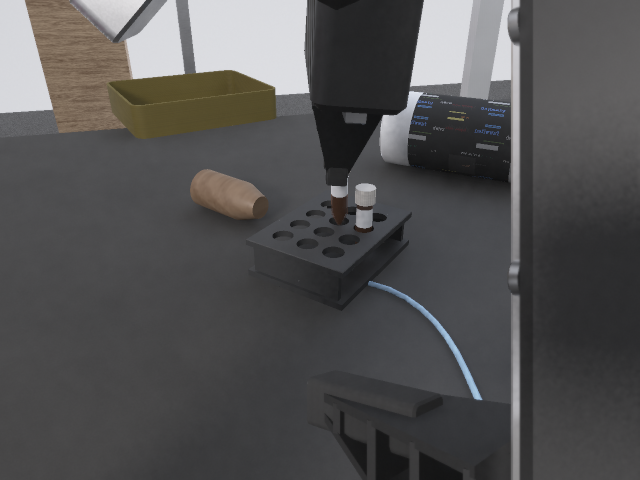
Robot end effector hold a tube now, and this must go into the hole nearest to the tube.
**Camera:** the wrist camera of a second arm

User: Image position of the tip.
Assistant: [339, 224]
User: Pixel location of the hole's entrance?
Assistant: [339, 220]
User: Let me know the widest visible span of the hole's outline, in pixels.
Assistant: 20
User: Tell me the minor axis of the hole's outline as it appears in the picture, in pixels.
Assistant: 9
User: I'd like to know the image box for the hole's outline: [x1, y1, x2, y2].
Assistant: [329, 216, 349, 225]
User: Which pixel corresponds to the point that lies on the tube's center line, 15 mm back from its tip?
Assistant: [339, 203]
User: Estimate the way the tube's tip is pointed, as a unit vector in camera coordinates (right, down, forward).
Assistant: [0.02, 0.76, 0.65]
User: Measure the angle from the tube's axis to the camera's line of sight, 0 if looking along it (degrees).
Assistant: 52
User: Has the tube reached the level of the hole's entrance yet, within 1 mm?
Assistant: Yes
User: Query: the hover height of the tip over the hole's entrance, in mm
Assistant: 0
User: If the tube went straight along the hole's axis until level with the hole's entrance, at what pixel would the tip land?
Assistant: [339, 224]
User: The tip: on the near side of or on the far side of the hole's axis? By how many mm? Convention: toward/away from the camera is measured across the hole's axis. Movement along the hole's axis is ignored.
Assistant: 5 mm to the near side
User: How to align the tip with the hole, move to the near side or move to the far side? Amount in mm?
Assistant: 5 mm to the far side
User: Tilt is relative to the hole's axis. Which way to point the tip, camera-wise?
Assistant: Toward the camera.
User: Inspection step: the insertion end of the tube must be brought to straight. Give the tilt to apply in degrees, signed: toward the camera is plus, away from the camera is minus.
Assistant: 11°
